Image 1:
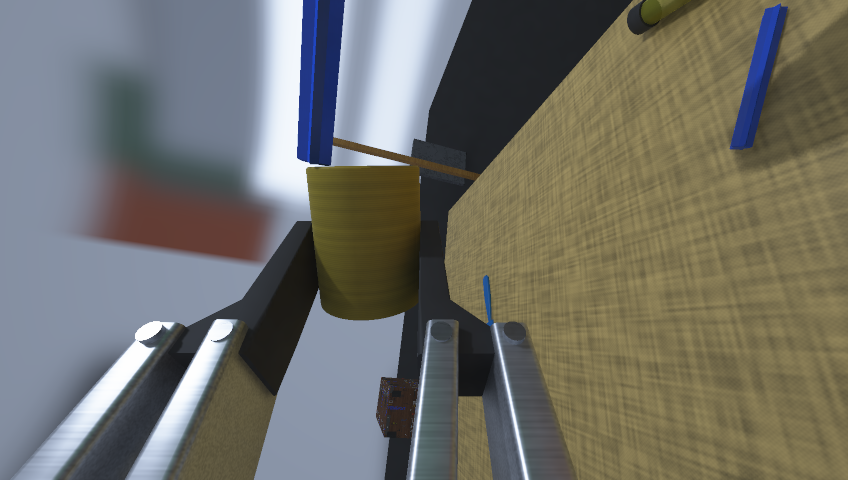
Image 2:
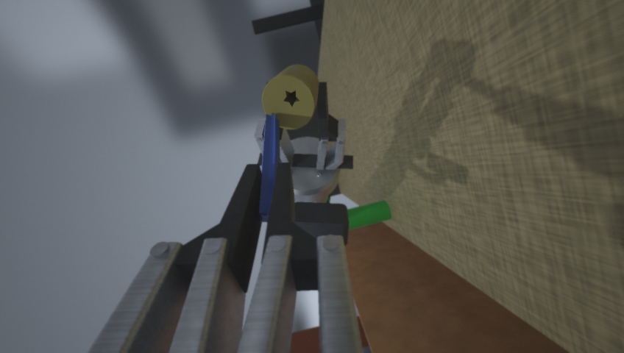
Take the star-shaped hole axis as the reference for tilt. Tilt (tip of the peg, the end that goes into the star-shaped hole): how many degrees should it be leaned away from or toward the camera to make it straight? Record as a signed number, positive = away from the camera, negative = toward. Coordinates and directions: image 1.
-11°

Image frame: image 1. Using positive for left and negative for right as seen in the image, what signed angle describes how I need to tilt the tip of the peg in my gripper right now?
-10°

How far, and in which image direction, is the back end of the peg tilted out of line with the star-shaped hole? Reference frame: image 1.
10° to the right

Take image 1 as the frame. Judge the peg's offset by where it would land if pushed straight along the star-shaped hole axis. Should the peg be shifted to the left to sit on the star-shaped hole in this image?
No

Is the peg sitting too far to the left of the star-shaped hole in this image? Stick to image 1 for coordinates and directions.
Yes

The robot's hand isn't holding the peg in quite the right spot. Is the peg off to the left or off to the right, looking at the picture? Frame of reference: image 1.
It's off to the left.

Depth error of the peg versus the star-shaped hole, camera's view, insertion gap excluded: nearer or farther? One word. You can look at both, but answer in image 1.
nearer
